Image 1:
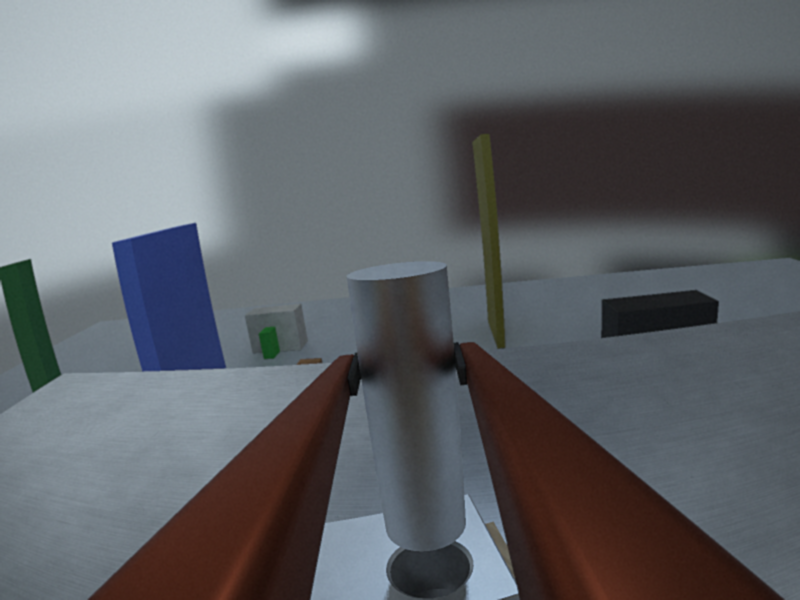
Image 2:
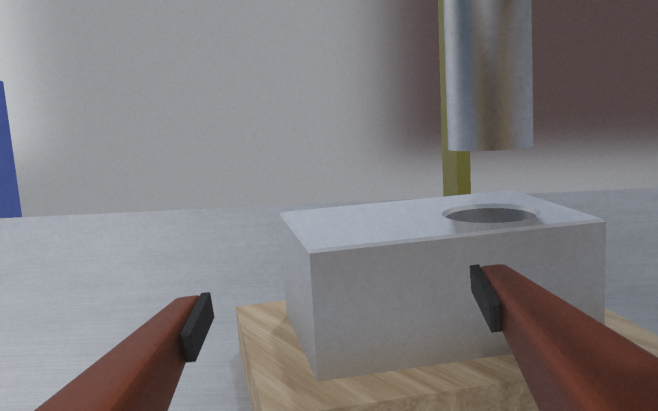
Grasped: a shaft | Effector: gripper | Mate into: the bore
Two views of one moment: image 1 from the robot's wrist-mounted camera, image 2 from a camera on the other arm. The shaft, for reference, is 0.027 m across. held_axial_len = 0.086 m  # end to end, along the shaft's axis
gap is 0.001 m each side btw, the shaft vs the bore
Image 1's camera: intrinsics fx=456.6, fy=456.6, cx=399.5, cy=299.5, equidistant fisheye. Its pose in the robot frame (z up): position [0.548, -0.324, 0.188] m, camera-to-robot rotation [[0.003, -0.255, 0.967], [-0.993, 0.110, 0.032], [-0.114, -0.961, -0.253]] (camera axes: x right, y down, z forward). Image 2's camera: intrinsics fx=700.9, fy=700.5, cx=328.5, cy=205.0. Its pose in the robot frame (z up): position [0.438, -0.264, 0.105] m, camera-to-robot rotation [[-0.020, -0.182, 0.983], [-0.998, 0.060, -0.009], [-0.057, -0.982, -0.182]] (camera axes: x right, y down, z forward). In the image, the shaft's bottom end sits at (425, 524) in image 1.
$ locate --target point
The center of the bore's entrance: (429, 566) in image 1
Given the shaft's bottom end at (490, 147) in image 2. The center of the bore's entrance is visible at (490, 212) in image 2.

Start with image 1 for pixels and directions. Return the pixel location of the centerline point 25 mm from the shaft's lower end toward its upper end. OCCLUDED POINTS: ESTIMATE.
(418, 464)
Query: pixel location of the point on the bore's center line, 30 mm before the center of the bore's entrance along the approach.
(422, 506)
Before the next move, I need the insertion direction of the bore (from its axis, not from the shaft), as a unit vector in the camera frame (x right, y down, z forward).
[0.11, 0.96, 0.25]
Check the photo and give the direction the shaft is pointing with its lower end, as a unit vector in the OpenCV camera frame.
[0.11, 0.97, 0.21]
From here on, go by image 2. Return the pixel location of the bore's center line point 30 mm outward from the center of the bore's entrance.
(488, 121)
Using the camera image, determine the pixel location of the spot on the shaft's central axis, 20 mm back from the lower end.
(488, 85)
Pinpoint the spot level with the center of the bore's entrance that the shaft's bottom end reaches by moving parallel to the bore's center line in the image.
(491, 212)
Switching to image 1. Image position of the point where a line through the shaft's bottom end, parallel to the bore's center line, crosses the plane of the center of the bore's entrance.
(430, 565)
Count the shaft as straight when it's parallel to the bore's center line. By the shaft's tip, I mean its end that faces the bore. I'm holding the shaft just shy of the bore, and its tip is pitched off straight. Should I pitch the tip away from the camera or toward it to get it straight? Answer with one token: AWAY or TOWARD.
AWAY
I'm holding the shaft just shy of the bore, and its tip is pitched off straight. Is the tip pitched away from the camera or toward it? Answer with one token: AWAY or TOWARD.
TOWARD
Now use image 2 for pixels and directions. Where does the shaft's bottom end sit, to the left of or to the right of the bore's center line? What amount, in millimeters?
0.3 mm right
